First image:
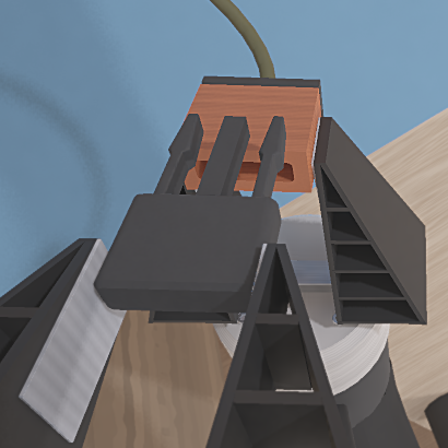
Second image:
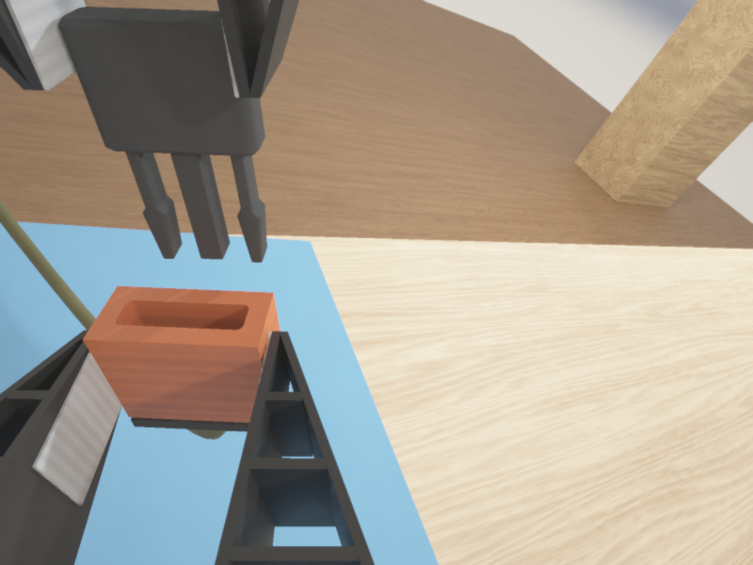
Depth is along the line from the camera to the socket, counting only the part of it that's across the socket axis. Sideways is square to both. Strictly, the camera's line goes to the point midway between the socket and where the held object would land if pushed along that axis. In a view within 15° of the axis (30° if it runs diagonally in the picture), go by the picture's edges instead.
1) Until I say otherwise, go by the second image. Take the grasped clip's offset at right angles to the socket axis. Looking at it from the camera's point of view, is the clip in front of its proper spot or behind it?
behind
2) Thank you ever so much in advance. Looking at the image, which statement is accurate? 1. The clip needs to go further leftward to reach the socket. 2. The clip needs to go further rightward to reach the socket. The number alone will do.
1
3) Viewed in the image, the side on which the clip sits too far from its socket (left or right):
Right
